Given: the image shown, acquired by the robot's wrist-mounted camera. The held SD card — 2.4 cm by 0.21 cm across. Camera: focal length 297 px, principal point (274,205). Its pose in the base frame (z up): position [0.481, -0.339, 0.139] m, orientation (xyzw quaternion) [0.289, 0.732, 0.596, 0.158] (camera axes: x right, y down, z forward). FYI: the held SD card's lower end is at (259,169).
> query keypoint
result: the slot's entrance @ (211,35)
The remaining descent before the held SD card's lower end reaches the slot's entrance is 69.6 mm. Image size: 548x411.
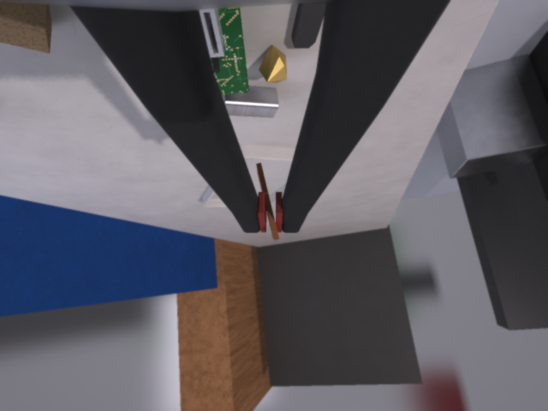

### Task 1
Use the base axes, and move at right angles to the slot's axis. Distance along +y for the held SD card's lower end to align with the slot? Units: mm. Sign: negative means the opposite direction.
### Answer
-14
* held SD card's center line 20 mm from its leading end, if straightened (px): (263,212)
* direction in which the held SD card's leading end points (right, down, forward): [-0.23, -0.97, 0.07]

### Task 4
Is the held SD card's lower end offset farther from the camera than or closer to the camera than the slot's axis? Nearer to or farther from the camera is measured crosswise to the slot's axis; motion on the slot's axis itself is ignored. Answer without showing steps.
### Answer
farther

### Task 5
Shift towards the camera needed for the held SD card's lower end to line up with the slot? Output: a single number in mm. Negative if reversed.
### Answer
4

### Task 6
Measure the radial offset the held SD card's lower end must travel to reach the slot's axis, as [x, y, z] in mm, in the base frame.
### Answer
[9.4, -13.7, 0.0]

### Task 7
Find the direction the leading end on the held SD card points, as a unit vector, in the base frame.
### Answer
[0.00, -0.20, -0.98]

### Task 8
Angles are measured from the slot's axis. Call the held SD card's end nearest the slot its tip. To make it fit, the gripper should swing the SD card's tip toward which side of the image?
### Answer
Right

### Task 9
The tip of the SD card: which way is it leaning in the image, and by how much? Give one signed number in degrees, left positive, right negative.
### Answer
7.8°
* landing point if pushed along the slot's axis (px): (245,40)

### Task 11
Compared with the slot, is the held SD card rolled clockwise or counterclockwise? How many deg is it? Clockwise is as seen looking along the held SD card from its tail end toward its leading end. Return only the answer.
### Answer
0.6 degrees counterclockwise

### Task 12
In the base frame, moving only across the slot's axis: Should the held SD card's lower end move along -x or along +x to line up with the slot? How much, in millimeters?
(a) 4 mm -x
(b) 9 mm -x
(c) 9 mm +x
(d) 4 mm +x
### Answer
c

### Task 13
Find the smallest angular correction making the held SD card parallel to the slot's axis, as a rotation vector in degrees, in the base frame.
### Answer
[12, 0, 0]
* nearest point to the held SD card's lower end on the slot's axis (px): (222,168)
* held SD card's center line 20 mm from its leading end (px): (269,212)

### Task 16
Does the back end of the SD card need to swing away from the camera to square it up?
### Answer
No
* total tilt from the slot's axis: 11.8 degrees
